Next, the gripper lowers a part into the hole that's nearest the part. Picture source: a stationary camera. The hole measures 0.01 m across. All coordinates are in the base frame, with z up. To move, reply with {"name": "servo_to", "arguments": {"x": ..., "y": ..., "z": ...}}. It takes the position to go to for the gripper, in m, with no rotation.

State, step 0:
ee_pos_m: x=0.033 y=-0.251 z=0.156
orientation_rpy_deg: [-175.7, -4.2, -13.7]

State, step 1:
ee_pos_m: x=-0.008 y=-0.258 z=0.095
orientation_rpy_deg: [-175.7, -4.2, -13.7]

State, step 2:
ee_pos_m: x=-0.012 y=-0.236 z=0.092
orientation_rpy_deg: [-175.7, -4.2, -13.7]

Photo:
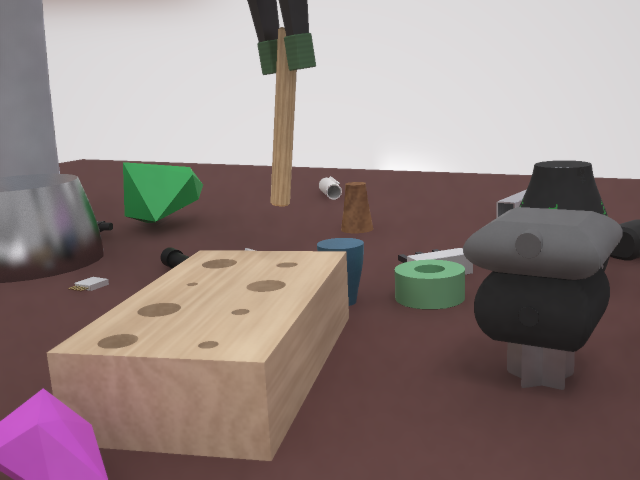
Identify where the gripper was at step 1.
x=-0.008 y=-0.258 z=0.095
